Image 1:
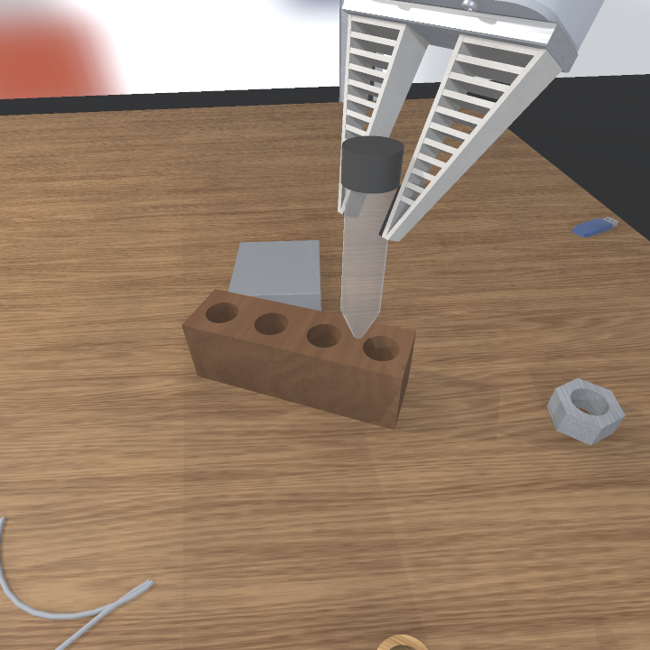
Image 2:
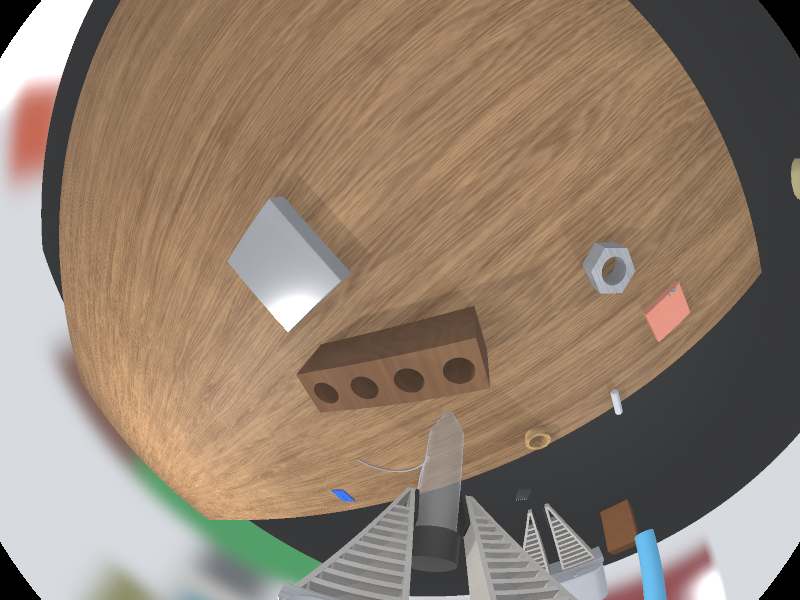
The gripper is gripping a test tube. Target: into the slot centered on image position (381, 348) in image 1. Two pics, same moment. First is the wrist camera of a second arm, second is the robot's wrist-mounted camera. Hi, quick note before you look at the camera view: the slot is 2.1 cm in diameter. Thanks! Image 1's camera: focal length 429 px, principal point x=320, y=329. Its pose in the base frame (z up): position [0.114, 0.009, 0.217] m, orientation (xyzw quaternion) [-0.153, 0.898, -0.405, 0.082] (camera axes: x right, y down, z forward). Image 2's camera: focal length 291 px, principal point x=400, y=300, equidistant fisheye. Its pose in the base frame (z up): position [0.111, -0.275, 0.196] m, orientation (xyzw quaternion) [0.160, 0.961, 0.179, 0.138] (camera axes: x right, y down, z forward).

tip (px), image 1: x=358, y=335
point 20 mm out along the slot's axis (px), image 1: x=383, y=321
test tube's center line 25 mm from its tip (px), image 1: x=361, y=296
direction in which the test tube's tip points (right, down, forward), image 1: [0.00, 0.76, 0.65]
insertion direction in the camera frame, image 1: [0.02, 0.75, 0.66]
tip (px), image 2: x=449, y=414
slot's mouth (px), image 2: x=459, y=371
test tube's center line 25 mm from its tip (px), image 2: x=445, y=444
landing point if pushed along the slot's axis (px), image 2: x=451, y=392
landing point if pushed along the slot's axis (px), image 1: x=356, y=363
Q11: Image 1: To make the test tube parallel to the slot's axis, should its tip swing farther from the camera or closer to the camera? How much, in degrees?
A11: 1° farther
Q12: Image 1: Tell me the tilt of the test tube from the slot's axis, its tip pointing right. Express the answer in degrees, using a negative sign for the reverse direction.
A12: -1
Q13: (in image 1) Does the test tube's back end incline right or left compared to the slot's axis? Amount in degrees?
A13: 1° right
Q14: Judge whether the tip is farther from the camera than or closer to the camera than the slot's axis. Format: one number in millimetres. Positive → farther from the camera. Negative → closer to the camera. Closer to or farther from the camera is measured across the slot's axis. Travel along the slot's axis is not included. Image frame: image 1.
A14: -13.7
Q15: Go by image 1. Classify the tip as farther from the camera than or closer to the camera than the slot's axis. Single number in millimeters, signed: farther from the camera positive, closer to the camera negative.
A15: -13.7
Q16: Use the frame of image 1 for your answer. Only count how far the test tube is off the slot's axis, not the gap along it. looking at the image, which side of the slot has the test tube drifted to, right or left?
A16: left
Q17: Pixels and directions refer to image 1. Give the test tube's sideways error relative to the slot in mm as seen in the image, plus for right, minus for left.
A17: -12.9 mm
